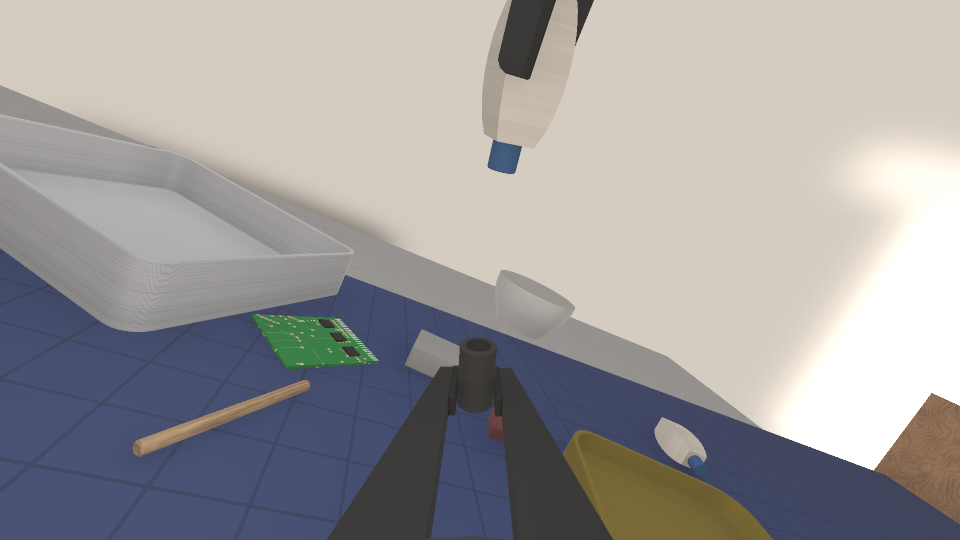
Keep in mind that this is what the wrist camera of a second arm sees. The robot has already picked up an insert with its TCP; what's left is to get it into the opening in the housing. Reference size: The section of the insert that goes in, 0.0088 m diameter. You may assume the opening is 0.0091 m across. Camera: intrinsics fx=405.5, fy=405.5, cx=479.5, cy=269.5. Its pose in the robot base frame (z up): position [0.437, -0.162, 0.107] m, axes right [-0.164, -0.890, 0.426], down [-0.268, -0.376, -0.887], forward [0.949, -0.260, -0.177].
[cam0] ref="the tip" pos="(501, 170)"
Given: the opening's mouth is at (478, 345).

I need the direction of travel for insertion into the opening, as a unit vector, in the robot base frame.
[0.04, -0.38, -0.92]
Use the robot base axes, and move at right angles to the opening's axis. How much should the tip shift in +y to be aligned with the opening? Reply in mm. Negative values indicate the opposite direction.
3
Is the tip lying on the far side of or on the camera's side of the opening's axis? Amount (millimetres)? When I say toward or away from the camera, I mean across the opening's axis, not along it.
camera's side, 1 mm
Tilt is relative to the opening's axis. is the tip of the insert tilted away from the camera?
yes
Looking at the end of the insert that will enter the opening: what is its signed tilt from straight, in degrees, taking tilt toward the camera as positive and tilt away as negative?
-6°
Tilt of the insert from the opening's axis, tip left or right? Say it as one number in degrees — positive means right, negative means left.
-9
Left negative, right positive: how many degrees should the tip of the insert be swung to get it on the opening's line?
9°
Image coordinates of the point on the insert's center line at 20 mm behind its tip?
(517, 99)
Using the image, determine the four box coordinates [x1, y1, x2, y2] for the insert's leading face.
[487, 166, 514, 174]
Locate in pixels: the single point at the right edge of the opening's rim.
(491, 346)
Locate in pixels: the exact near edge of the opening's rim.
(477, 351)
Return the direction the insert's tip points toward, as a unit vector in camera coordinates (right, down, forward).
[-0.22, 0.89, 0.40]
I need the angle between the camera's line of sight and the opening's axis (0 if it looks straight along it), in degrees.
62°
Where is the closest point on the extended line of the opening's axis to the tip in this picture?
(490, 169)
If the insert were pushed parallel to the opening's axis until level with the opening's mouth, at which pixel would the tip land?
(487, 347)
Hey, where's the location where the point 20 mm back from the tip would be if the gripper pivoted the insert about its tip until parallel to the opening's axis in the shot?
(506, 98)
